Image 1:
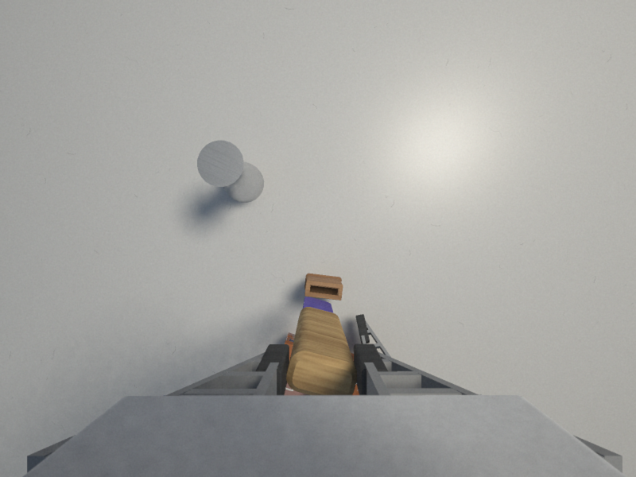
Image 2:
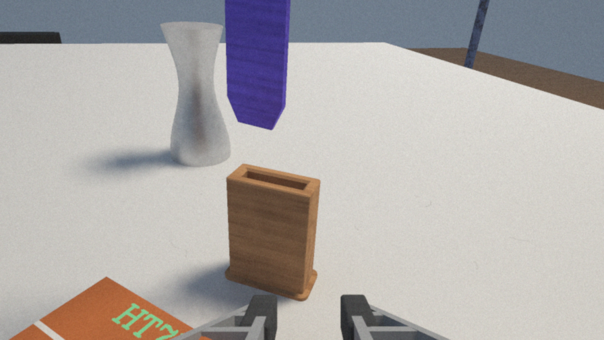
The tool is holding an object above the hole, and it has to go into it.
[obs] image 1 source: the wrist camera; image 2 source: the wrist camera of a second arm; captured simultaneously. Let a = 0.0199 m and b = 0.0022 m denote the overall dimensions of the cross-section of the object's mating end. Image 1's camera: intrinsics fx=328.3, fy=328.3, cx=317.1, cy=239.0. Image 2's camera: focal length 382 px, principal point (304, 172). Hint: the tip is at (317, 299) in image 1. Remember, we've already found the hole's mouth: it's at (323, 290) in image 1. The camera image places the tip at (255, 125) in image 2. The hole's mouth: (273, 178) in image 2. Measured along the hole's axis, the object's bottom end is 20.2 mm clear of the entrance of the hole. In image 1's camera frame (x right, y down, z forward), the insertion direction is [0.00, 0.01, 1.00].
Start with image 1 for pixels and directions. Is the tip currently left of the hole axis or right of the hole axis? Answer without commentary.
Left
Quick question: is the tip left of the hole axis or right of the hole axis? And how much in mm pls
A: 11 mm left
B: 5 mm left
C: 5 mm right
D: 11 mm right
B
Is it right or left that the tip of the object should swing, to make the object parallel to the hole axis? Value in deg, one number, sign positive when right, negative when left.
+1
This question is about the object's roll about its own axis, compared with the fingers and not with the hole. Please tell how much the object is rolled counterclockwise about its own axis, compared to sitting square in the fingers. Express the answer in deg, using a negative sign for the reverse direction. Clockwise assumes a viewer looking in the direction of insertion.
-15
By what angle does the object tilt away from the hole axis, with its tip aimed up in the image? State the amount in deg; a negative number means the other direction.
0
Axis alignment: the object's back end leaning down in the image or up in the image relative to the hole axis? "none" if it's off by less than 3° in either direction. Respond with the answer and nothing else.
none
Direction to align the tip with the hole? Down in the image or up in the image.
Up
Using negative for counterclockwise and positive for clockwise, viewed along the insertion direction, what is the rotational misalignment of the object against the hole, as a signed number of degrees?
+8°
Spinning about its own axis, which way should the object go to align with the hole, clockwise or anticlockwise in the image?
It should go anticlockwise.
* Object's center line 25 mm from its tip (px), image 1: (317, 305)
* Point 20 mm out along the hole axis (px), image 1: (324, 294)
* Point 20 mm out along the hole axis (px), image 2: (275, 124)
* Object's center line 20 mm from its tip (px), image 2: (256, 61)
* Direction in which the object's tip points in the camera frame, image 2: [-0.07, 0.89, 0.45]
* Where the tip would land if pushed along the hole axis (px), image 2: (255, 181)
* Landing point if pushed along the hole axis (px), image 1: (317, 295)
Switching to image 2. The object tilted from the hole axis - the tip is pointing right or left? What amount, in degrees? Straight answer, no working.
1° left
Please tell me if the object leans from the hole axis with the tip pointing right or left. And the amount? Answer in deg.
1° left
